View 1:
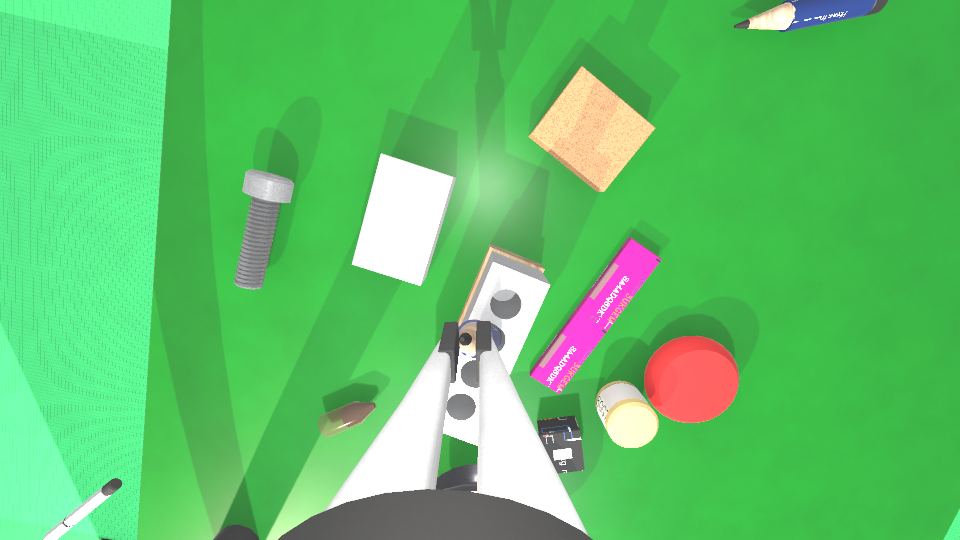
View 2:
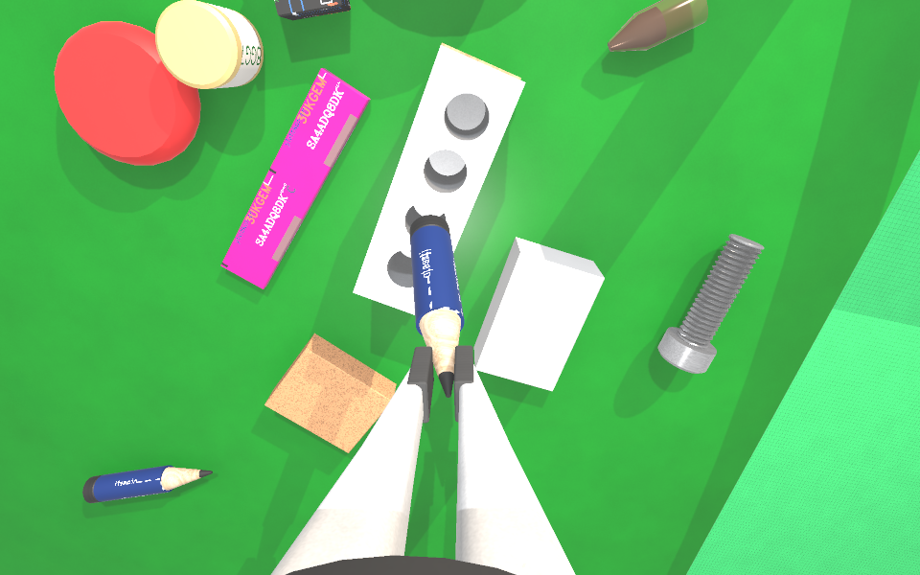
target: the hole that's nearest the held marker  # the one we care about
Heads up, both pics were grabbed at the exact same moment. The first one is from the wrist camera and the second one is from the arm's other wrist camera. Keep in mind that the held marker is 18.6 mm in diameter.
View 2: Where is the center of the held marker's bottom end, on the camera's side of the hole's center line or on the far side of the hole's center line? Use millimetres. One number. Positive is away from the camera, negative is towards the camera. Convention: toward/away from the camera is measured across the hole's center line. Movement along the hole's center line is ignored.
+2.3
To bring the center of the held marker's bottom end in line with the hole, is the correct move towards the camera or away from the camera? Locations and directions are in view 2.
Towards
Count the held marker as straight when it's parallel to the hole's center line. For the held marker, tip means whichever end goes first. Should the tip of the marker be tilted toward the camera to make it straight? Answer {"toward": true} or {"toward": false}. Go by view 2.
{"toward": false}
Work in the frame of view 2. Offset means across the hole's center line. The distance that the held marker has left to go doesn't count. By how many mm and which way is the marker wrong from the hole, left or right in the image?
2.6 mm right
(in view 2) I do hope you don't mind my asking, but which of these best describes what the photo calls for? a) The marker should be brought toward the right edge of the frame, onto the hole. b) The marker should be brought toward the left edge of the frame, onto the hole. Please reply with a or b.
b
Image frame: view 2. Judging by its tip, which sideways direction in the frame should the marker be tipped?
Right
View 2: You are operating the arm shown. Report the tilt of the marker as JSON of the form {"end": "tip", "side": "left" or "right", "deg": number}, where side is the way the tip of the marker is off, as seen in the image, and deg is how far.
{"end": "tip", "side": "left", "deg": 11}
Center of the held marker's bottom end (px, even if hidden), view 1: (487, 337)
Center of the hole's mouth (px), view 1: (490, 339)
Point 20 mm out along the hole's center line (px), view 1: (490, 352)
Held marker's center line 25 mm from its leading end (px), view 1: (482, 337)
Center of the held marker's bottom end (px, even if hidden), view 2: (429, 230)
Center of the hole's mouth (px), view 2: (425, 222)
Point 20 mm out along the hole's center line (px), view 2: (422, 234)
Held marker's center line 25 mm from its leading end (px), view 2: (433, 264)
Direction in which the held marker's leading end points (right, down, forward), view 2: [-0.11, -0.67, 0.73]
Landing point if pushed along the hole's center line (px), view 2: (429, 228)
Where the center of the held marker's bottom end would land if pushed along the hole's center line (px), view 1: (487, 335)
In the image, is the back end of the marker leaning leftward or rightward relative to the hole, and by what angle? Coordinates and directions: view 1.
Leftward, 6°
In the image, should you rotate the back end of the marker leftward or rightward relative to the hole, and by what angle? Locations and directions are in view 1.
Rightward, 6°
